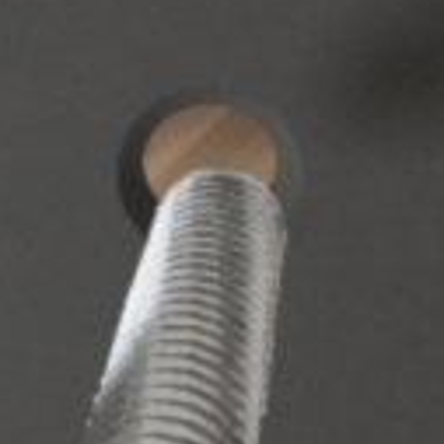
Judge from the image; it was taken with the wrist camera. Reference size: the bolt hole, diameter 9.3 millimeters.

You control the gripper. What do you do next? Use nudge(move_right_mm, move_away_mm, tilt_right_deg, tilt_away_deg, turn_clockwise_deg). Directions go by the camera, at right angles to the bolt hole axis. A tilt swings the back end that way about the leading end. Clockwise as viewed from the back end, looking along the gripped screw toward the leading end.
nudge(-0.8, 0.7, 5, 0, 0)
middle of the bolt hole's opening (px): (209, 175)
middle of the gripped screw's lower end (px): (221, 224)
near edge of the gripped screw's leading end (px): (221, 166)
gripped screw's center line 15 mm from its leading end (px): (199, 324)
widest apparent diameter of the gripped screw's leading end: 124 px
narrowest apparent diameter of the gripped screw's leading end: 115 px
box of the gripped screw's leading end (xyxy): [160, 166, 283, 282]
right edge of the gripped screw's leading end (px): (284, 227)
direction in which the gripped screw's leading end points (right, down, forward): [0.17, -0.26, 0.95]
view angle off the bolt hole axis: 19.3°
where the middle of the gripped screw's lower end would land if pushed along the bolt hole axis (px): (221, 166)
